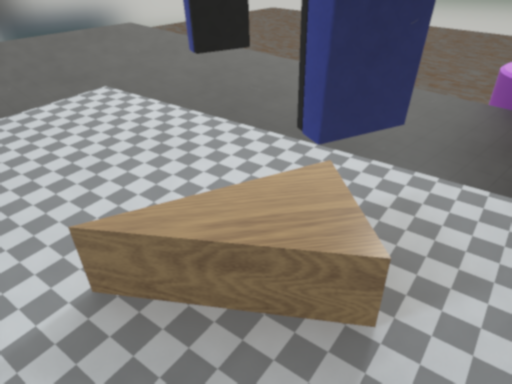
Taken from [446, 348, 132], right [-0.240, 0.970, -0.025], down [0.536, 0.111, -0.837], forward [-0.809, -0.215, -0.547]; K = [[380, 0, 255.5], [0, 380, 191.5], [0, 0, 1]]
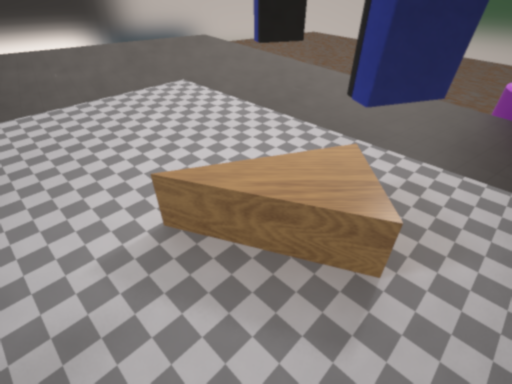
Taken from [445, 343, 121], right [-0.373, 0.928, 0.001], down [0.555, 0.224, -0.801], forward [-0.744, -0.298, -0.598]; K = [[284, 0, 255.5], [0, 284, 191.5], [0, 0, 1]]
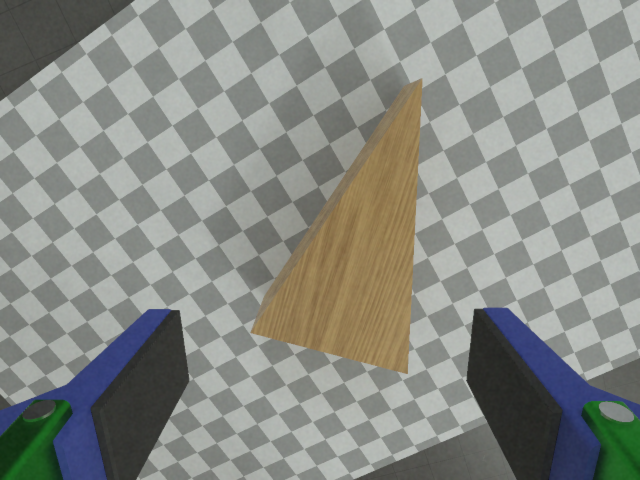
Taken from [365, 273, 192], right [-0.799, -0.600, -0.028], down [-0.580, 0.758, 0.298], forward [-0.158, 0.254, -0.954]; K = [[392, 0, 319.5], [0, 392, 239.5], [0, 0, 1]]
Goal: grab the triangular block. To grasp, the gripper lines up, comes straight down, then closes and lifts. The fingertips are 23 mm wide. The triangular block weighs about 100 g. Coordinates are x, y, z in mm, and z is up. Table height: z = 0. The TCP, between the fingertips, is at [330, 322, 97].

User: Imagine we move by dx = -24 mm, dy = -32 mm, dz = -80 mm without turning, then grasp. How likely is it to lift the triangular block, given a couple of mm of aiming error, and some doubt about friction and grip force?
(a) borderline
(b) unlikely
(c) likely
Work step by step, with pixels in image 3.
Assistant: Open fingertips: [326, 229] and [497, 227]
Their height above the table: 17 mm
Way in: a finger hits the triangular block at [321, 266].
Answer: b
